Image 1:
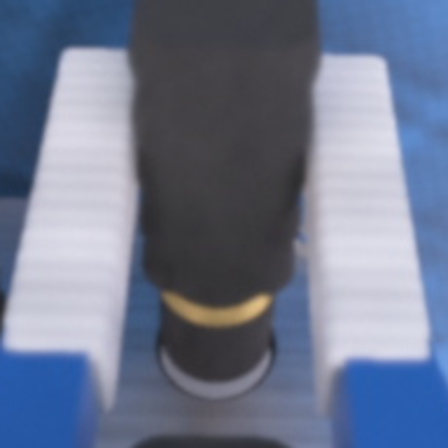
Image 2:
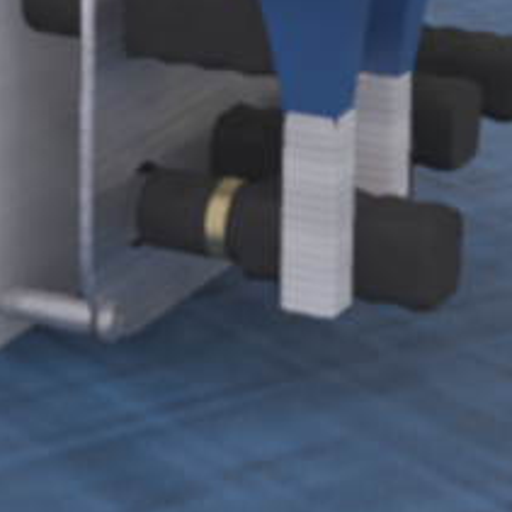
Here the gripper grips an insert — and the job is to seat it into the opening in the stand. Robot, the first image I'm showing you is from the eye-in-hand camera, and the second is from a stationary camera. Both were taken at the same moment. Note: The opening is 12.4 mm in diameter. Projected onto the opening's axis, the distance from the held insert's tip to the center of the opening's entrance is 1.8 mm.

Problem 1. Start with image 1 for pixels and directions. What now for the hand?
It's lined up and straight, so push it straight in.
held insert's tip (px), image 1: (216, 335)
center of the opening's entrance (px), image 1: (215, 343)
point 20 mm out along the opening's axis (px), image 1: (218, 233)
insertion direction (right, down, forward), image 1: [-0.02, 0.72, 0.70]
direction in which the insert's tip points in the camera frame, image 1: [-0.03, 0.72, 0.70]
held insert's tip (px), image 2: (152, 206)
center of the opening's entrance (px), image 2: (142, 204)
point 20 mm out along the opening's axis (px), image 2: (262, 225)
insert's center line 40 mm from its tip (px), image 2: (399, 251)
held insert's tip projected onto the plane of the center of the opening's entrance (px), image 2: (142, 204)
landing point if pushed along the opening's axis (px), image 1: (215, 343)
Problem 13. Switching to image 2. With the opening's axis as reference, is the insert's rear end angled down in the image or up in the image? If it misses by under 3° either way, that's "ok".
ok
